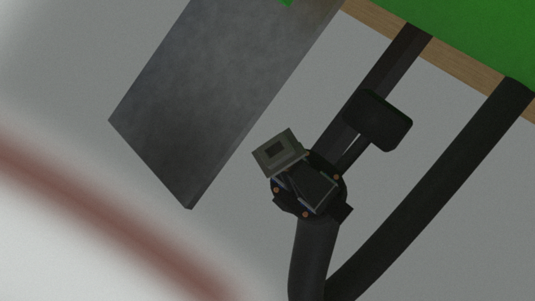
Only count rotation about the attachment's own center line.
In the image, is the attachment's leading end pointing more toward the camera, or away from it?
Toward
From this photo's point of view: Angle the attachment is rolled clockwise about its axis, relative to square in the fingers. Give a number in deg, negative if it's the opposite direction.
18
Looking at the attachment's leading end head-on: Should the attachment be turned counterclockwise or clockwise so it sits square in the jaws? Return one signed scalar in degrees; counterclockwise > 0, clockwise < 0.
18
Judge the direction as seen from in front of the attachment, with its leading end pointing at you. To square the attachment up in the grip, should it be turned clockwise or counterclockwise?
Counterclockwise
